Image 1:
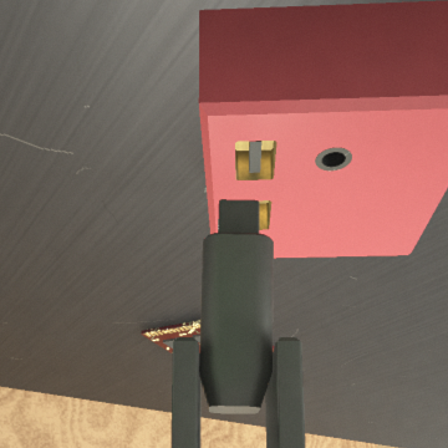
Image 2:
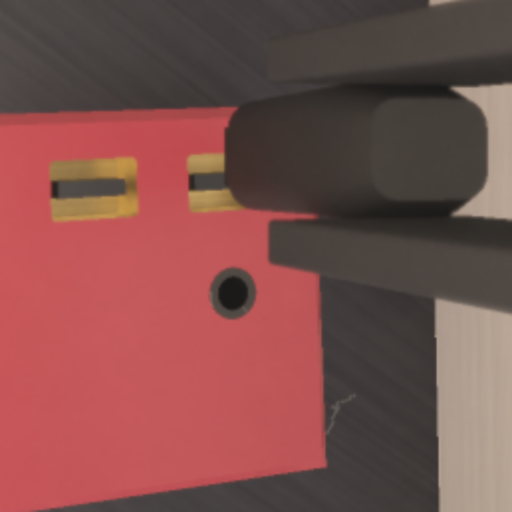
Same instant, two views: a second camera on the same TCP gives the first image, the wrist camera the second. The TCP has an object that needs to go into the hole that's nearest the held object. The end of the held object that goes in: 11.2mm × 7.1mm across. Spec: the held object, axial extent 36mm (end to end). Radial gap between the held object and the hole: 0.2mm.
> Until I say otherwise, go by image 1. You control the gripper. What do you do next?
Swing the object's back end 6.9° closer to the camera, pivoting on its tip. Turn it 2.4° counterclockwise, as seen from its back end. Move the object 3.3 mm right. Then guide it straight in.
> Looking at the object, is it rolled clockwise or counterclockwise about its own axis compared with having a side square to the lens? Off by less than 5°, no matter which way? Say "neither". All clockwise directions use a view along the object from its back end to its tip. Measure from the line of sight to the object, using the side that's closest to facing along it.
neither
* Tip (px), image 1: [238, 213]
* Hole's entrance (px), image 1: [255, 161]
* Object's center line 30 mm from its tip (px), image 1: [234, 374]
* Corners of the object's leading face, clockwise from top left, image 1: [218, 198], [259, 199], [255, 226], [218, 225]
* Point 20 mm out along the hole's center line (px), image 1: [257, 258]
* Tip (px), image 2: [267, 156]
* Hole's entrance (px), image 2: [228, 181]
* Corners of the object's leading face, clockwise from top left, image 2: [223, 126], [310, 127], [311, 186], [223, 186]
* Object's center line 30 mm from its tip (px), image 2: [393, 150]
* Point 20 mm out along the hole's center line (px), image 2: [311, 186]
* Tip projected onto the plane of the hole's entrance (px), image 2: [226, 156]
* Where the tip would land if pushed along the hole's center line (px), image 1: [237, 162]
